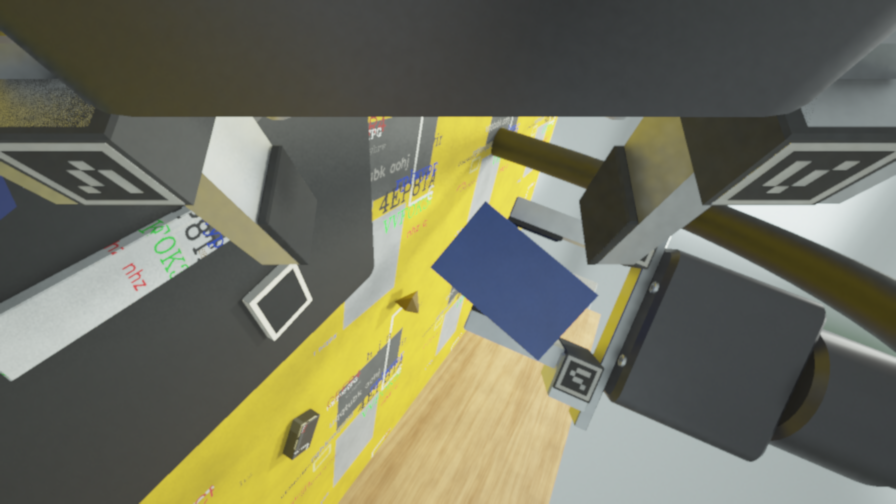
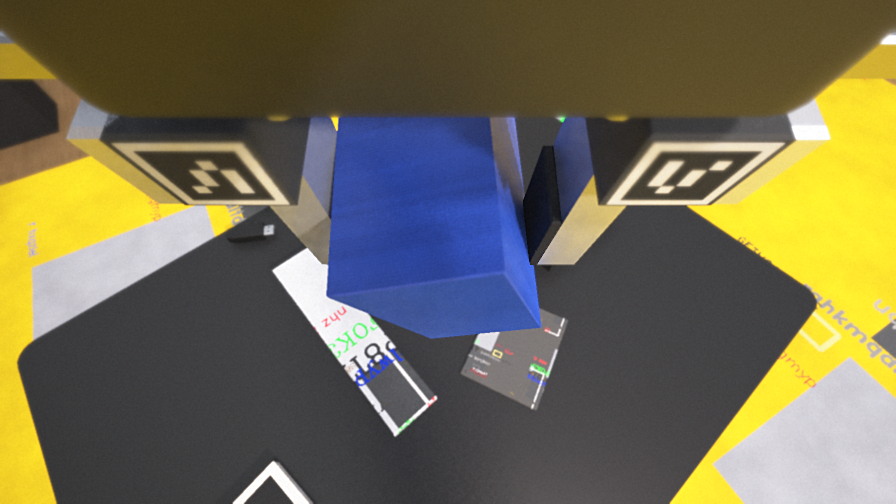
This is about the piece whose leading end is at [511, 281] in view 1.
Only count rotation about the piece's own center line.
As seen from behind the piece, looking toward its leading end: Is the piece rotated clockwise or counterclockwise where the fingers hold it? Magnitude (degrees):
Counterclockwise, 18.3°
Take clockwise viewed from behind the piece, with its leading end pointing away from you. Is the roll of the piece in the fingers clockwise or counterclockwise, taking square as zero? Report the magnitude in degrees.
Counterclockwise, 18.3°
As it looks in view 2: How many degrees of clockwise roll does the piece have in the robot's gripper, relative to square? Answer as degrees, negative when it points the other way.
-18.3
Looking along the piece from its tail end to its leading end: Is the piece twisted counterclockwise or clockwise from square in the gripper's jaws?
Counterclockwise
